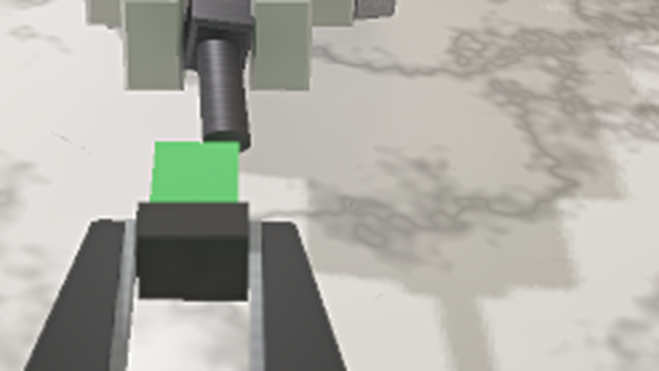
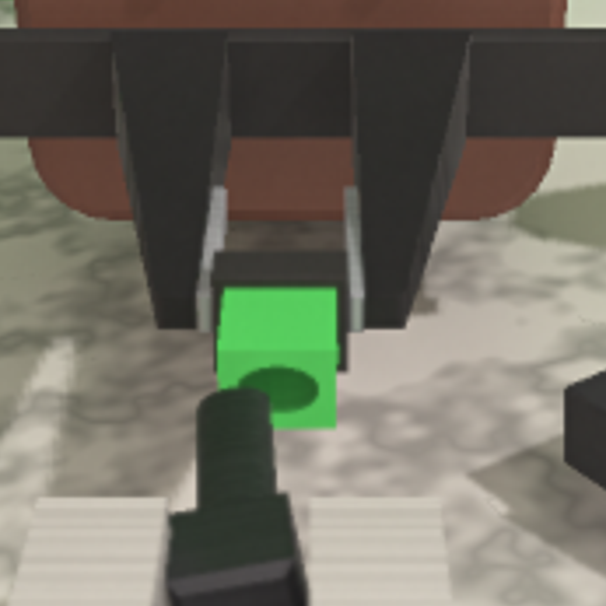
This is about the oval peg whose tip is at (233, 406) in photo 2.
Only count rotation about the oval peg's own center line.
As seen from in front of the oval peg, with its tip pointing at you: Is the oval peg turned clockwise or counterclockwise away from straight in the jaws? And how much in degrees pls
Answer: 9.9 degrees clockwise
